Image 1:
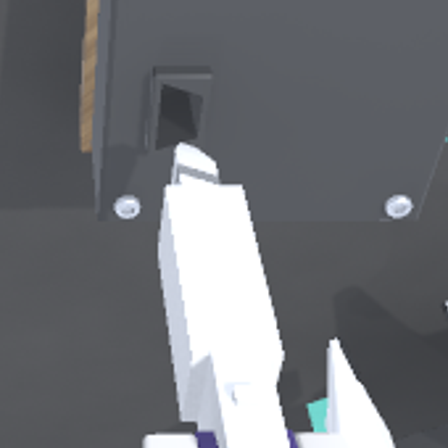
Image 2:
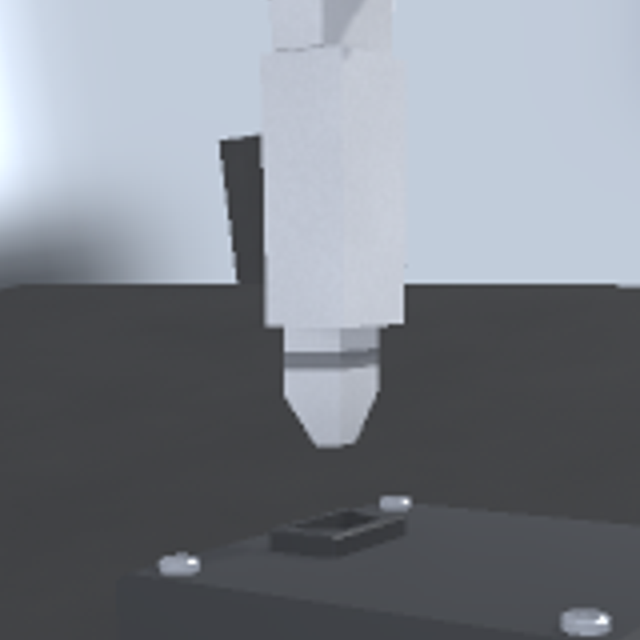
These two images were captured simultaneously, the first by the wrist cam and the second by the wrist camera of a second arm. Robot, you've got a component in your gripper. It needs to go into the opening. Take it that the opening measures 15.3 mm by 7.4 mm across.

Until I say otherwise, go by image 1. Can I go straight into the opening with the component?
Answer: Yes. It's lined up and straight, so push it straight in.

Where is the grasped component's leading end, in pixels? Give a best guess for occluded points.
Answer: (186, 156)

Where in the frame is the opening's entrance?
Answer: (179, 117)

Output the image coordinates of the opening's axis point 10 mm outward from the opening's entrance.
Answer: (186, 154)

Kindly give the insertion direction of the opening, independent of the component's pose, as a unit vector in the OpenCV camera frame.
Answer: [-0.01, -0.65, 0.76]

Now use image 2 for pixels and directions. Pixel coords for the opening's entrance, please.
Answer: (339, 521)

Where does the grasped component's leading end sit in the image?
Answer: (338, 443)

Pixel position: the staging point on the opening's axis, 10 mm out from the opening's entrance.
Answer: (338, 446)

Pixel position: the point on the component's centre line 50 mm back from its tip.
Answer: (333, 33)

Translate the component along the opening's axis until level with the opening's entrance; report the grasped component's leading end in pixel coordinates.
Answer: (339, 521)

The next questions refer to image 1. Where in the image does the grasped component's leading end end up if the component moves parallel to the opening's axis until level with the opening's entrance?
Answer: (179, 117)
